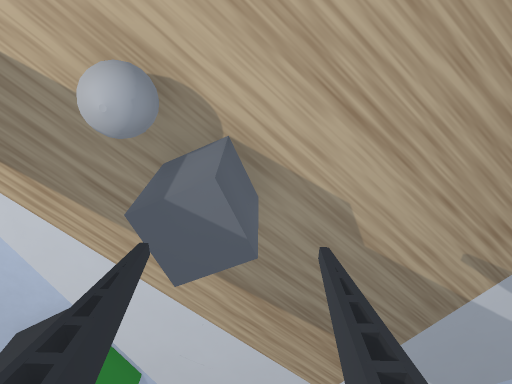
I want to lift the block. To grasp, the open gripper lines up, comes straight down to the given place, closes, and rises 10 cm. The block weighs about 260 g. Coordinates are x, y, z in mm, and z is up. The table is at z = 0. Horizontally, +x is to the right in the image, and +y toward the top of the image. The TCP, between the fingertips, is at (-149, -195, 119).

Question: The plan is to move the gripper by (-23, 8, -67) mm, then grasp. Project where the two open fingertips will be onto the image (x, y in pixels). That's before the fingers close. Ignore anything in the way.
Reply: (144, 177) and (266, 180)

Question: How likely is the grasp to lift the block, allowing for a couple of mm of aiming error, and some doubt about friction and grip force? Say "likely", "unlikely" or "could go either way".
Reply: unlikely

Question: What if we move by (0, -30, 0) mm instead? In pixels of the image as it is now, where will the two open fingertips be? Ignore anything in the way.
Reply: (157, 296) and (313, 300)

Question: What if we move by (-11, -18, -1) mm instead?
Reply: (133, 277) and (294, 281)

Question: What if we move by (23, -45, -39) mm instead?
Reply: (214, 269) and (339, 272)

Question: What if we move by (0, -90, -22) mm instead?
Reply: (179, 342) and (301, 345)

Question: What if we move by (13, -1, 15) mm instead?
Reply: (167, 271) and (353, 275)

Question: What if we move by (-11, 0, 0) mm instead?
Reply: (126, 248) and (295, 252)

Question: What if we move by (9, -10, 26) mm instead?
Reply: (154, 306) and (347, 311)

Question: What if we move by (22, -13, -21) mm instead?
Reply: (205, 245) and (351, 248)
